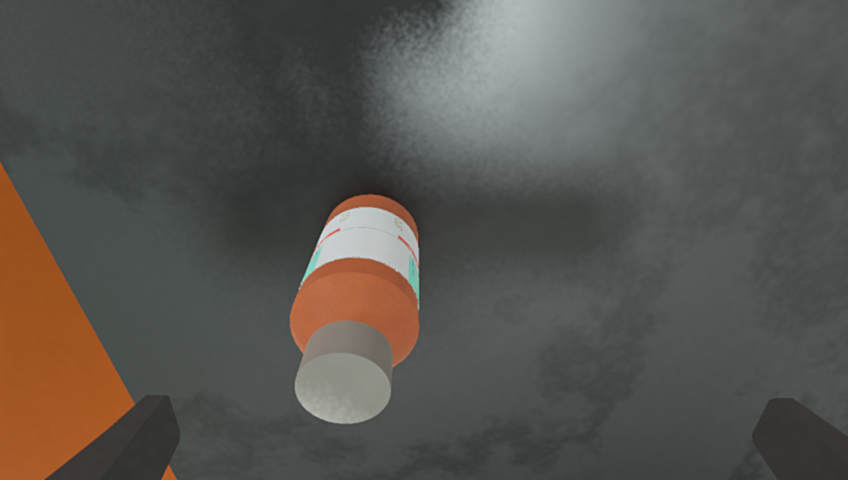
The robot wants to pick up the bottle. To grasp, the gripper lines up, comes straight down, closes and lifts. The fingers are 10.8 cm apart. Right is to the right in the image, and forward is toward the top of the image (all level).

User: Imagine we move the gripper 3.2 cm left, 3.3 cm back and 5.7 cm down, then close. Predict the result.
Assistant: It's held firmly, and lifts cleanly.

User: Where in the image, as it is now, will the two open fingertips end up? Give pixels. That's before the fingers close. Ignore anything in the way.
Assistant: [182, 348] and [515, 351]

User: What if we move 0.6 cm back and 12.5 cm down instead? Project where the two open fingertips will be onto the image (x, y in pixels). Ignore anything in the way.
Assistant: [314, 191] and [564, 195]
